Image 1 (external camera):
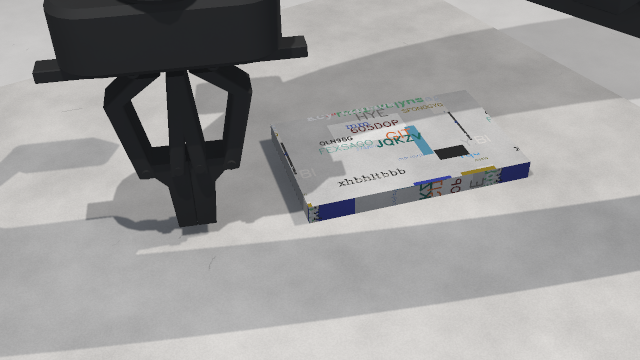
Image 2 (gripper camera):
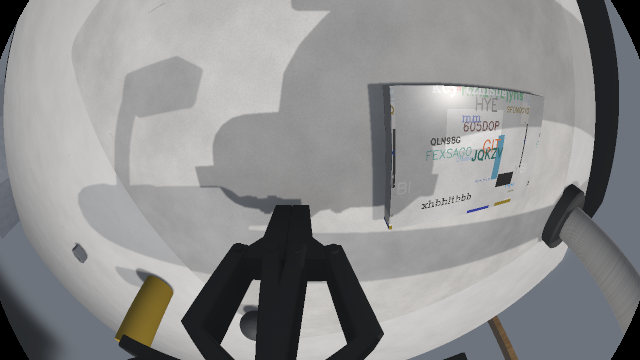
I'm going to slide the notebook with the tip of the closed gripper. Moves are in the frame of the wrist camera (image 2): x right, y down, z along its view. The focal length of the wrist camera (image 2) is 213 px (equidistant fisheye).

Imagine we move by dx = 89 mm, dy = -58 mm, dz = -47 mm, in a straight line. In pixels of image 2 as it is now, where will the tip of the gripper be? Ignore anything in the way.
[479, 99]

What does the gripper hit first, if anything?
Nothing
